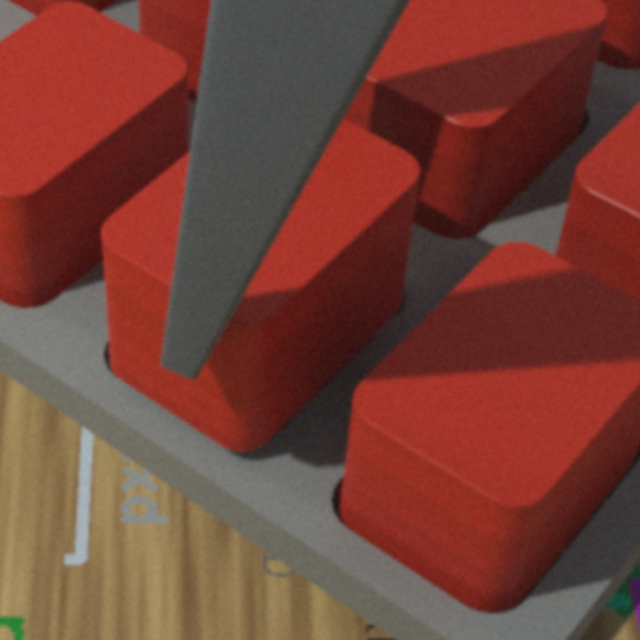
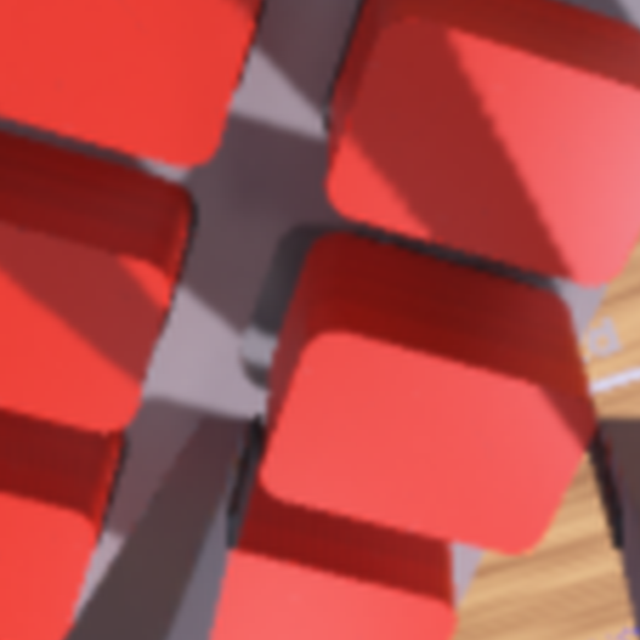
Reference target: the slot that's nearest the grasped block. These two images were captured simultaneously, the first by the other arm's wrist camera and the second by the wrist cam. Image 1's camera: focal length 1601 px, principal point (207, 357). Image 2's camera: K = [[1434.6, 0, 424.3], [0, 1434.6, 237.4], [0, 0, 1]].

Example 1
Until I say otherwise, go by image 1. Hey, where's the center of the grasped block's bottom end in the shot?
(258, 330)

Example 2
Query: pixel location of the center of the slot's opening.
(257, 323)

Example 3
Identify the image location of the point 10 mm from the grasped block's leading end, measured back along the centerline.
(260, 283)

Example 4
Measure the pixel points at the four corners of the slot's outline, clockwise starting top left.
(86, 357), (266, 202), (421, 291), (247, 463)

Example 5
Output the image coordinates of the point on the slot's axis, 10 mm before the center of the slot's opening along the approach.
(260, 277)

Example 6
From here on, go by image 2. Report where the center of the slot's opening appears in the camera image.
(395, 337)

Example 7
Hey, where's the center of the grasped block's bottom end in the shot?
(420, 340)

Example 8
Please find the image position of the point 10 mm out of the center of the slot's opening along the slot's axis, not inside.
(396, 375)

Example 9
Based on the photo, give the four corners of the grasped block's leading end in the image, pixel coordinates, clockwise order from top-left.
(318, 224), (581, 299), (513, 446), (263, 380)

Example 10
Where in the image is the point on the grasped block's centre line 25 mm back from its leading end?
(427, 442)

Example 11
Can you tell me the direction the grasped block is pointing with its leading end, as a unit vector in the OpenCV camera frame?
[-0.04, -0.47, 0.88]

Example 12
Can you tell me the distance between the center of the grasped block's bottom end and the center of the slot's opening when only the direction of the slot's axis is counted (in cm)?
0.28 cm

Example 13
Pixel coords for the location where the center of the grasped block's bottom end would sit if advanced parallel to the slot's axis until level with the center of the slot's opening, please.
(419, 330)

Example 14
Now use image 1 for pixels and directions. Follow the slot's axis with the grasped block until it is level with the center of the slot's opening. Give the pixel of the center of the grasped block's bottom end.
(257, 343)

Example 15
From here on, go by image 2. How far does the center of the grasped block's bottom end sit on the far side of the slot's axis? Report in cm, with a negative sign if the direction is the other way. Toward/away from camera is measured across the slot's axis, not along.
-0.11

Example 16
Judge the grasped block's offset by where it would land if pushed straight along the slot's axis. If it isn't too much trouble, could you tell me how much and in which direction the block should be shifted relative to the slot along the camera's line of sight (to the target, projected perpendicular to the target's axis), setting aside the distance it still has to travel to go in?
1.1 mm away from the camera

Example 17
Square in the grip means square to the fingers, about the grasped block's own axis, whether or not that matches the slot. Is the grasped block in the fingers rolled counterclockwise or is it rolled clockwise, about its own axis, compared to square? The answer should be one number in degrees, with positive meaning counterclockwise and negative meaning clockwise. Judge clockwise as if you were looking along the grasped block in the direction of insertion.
-19.2

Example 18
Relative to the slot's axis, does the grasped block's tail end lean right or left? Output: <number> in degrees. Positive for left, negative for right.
-0.4

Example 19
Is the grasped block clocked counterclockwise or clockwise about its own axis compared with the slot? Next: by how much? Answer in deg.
0.0 degrees

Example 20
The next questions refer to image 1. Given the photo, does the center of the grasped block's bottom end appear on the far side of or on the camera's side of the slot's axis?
camera's side
